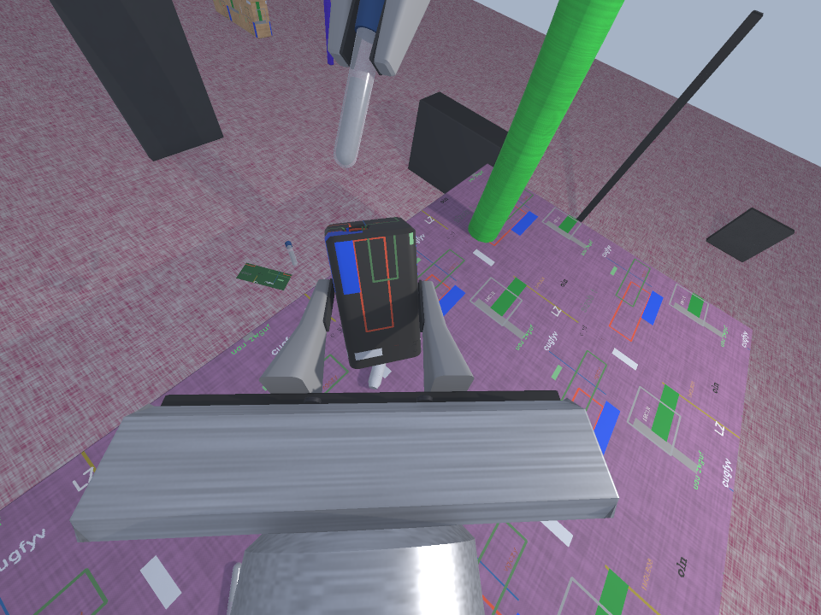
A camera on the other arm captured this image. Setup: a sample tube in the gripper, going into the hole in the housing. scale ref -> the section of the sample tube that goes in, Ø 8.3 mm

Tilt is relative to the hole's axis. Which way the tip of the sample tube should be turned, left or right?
It should be turned to the right.
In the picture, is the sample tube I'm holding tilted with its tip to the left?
Yes
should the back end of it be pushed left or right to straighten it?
left
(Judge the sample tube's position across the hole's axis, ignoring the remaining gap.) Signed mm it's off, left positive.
1.3 mm
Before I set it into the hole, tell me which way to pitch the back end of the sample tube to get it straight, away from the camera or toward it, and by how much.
Toward the camera by 5°
